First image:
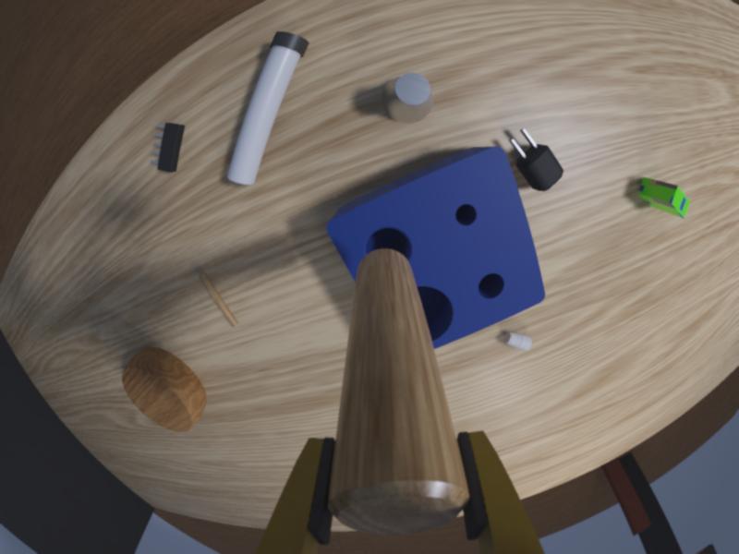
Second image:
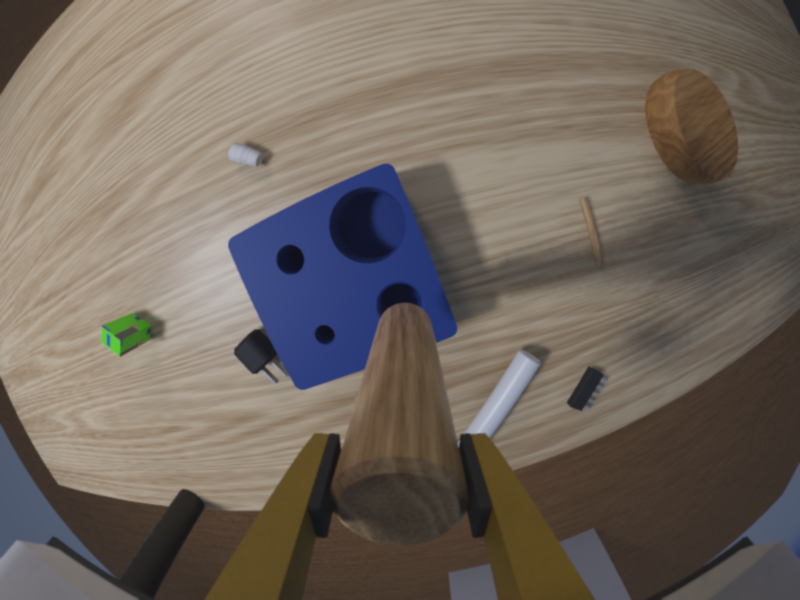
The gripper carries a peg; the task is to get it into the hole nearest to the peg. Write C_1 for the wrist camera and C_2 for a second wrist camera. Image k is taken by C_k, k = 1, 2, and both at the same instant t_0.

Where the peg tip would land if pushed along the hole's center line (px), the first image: (383, 248)
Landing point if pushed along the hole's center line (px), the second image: (404, 307)
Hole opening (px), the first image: (387, 249)

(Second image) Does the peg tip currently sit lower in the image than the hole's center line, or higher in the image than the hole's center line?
Lower

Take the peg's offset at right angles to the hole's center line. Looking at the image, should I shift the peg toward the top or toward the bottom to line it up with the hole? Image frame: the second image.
Shift it toward the top of the image.
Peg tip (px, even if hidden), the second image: (405, 327)
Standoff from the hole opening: 39.9 mm
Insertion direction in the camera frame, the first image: [0.03, -0.40, 0.92]
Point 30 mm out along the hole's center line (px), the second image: (400, 319)
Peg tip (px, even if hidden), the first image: (384, 273)
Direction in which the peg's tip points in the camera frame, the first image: [0.01, -0.41, 0.91]
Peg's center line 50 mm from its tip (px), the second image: (403, 370)
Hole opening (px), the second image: (400, 305)

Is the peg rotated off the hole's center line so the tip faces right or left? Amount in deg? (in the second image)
Right, 1.1°
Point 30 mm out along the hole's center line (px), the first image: (389, 268)
